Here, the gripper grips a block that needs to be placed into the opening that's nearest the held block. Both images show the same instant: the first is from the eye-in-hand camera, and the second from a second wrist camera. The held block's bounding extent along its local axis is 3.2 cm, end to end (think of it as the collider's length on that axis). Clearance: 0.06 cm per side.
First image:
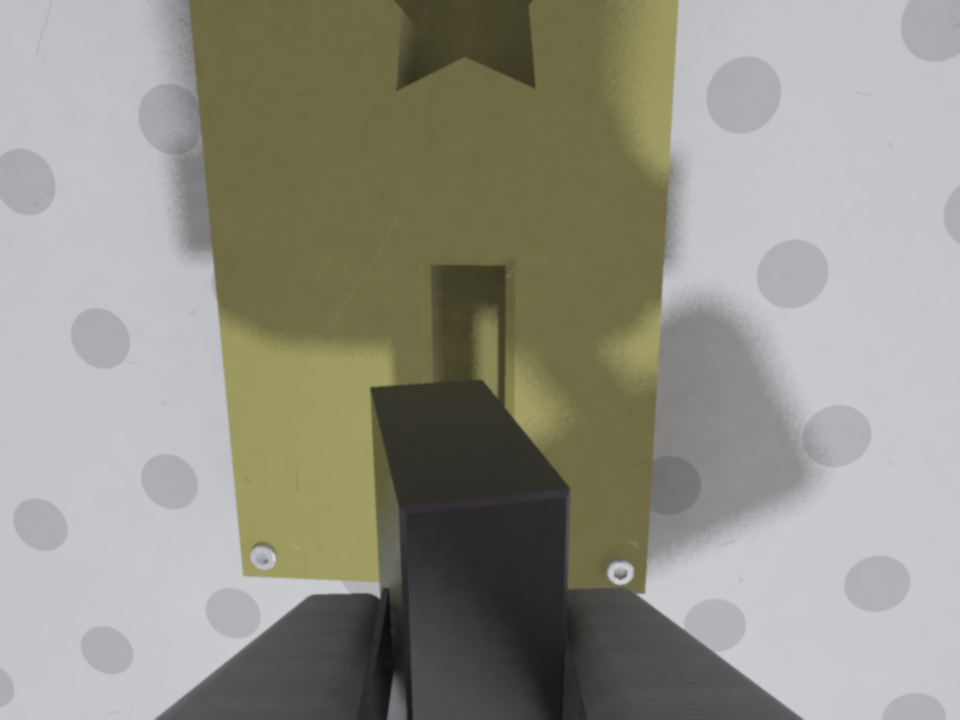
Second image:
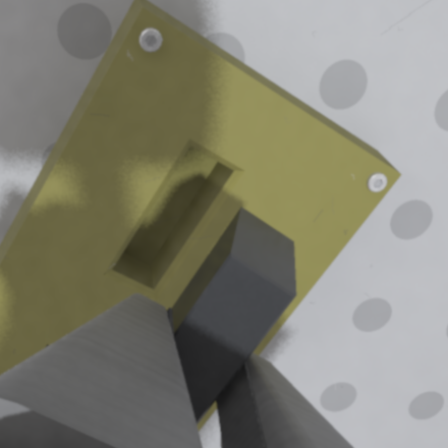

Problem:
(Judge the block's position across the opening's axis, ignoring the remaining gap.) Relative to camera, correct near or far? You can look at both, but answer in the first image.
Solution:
Near
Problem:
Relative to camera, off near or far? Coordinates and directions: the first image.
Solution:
Far
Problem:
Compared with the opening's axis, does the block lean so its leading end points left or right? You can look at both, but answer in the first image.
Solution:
left
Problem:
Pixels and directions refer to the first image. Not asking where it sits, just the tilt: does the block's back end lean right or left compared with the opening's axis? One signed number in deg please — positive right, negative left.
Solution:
17
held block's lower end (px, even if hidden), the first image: (430, 545)
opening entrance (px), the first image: (468, 378)
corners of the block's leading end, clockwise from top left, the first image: (373, 389), (477, 382), (479, 679), (387, 693)
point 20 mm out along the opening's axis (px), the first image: (455, 408)
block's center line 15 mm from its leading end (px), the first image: (451, 614)
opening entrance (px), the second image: (172, 224)
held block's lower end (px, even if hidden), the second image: (212, 301)
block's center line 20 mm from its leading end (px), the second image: (202, 339)
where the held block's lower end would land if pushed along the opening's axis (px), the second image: (183, 202)
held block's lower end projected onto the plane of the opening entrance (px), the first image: (472, 414)
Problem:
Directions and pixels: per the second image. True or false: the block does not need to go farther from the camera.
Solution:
False
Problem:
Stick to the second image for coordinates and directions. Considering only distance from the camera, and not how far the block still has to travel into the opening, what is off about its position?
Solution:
It is too close to the camera
